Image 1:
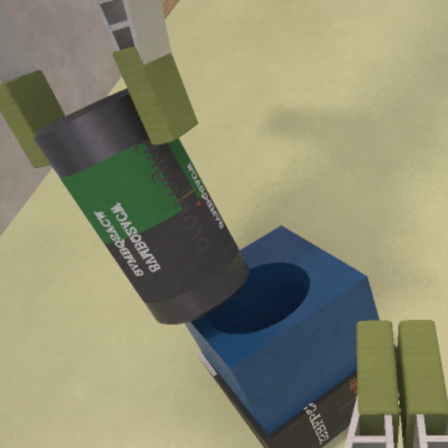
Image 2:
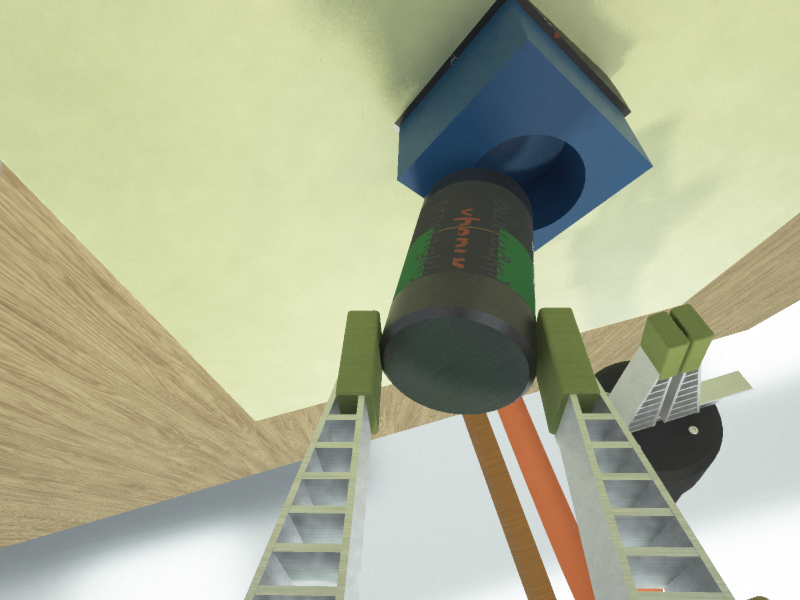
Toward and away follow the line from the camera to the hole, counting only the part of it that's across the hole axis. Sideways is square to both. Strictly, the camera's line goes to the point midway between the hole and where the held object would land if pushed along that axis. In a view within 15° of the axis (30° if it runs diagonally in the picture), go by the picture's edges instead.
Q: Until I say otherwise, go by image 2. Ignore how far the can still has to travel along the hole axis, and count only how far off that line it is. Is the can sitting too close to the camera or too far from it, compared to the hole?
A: Too far
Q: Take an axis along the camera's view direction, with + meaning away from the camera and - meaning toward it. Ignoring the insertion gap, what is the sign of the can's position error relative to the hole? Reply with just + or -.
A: +
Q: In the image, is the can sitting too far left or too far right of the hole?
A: Left
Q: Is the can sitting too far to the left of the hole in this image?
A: Yes
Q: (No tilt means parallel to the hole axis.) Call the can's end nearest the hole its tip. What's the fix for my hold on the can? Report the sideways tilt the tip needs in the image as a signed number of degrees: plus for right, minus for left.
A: -7°
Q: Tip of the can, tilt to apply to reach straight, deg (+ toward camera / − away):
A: 10°
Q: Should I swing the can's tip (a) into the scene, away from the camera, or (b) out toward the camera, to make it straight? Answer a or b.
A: b
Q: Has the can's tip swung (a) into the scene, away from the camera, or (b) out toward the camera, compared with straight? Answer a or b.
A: a
